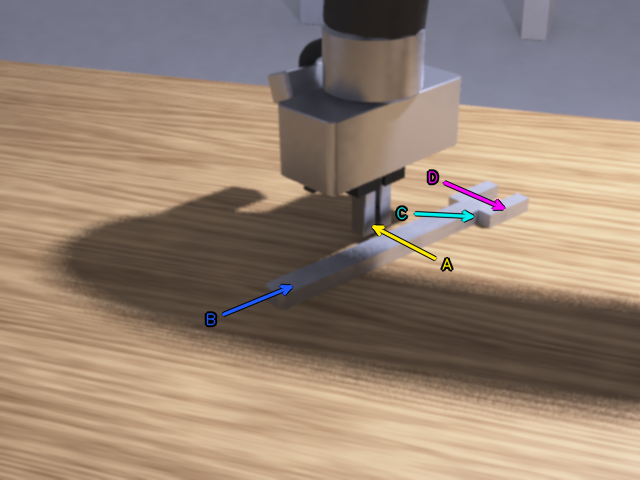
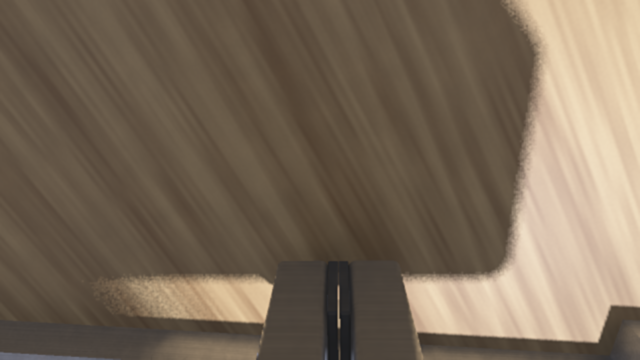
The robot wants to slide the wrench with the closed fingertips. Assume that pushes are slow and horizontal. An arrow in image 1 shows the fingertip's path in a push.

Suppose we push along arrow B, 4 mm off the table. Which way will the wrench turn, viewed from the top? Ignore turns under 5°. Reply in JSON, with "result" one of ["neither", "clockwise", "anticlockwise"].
{"result": "neither"}
